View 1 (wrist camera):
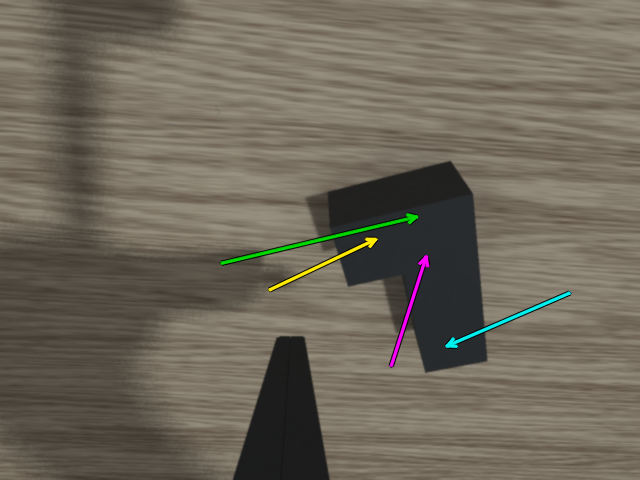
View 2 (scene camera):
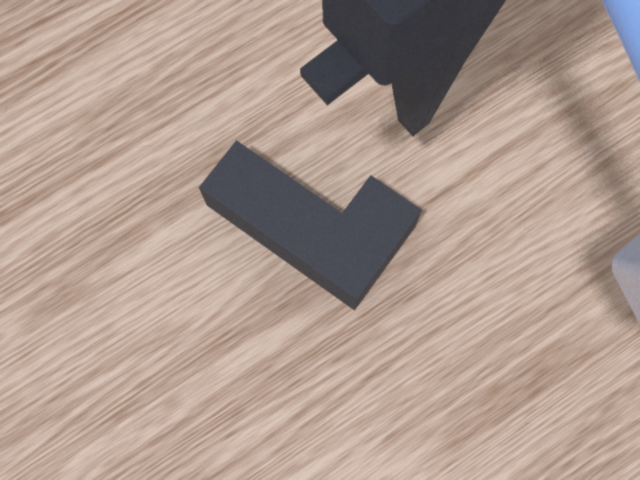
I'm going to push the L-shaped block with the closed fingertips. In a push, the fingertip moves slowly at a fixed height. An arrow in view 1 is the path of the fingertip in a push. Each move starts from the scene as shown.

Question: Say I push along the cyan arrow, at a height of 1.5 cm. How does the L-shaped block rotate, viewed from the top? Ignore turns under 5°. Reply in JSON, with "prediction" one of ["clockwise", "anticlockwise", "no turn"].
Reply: {"prediction": "clockwise"}

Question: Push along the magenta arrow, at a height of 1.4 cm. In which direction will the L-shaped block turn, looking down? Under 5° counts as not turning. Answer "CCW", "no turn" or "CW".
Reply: CCW
